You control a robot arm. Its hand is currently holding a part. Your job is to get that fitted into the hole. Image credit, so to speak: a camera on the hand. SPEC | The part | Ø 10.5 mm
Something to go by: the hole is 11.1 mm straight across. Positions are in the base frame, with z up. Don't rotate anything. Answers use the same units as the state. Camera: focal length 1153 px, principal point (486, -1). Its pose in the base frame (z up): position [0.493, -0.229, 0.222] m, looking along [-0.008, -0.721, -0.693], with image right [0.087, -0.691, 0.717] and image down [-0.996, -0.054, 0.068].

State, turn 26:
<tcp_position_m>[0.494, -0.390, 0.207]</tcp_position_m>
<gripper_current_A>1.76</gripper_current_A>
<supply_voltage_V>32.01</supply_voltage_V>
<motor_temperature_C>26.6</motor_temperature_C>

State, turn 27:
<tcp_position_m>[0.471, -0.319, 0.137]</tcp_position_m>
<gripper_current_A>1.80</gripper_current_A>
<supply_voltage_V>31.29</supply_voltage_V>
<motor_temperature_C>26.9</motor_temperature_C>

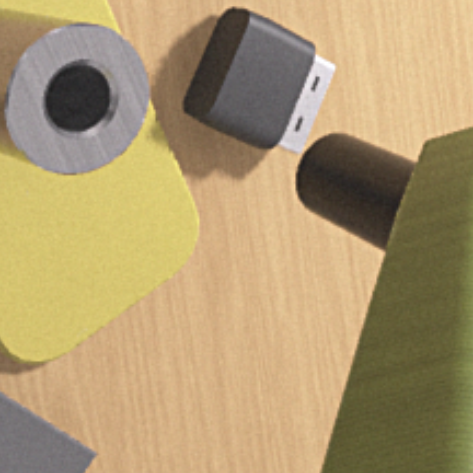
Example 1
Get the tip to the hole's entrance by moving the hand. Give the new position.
[0.472, -0.318, 0.073]
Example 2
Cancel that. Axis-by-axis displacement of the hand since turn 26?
[-0.023, 0.071, -0.070]
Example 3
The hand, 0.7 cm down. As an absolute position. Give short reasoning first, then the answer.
Now at [0.471, -0.319, 0.137]
Move by [0.000, 0.000, -0.007]
x: 0.471 + 0.000 = 0.471
y: -0.319 + 0.000 = -0.319
z: 0.137 - 0.007 = 0.130
=> [0.471, -0.319, 0.130]
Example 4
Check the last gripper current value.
1.80 A
